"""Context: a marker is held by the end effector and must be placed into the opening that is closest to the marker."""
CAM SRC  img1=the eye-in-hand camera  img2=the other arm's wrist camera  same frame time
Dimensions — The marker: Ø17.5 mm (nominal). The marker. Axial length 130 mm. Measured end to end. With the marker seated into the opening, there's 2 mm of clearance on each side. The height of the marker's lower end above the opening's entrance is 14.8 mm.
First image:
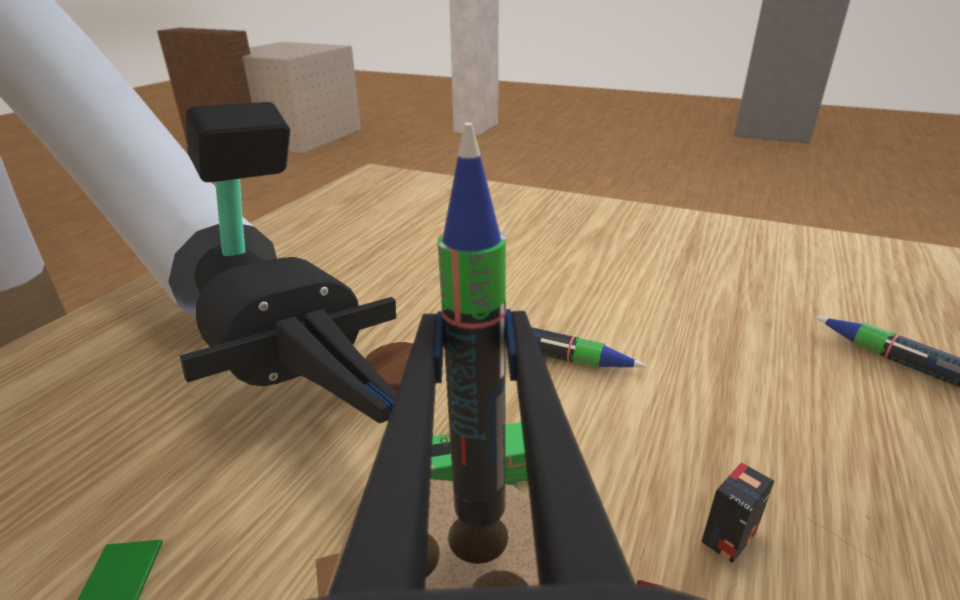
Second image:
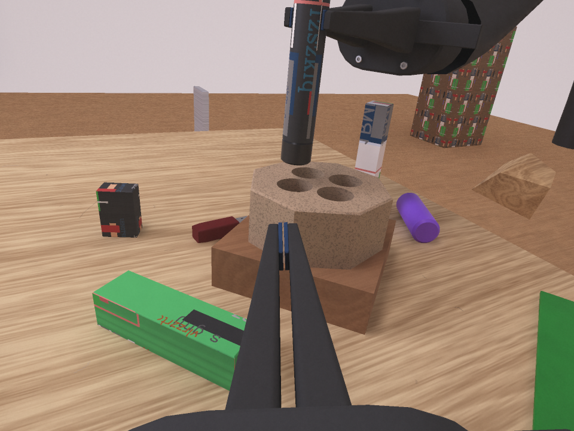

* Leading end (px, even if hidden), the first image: (479, 507)
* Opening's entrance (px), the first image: (478, 536)
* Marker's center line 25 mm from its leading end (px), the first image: (478, 454)
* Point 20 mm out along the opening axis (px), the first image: (477, 497)
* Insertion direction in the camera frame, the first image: [0.01, 0.86, 0.51]
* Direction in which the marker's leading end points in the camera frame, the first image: [0.02, 0.86, 0.51]
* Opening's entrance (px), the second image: (294, 184)
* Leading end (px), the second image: (295, 160)
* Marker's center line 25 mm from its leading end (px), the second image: (300, 117)
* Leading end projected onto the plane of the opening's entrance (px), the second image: (293, 184)
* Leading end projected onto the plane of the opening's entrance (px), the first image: (480, 535)
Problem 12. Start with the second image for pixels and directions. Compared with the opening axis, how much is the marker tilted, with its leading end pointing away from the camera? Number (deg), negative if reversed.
0.3
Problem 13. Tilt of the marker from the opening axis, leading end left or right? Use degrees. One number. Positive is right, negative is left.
-0.5
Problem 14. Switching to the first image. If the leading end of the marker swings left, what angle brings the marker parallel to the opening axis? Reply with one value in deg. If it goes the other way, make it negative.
0.6
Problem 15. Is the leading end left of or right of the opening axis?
Right
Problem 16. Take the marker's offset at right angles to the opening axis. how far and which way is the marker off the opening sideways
1 mm right
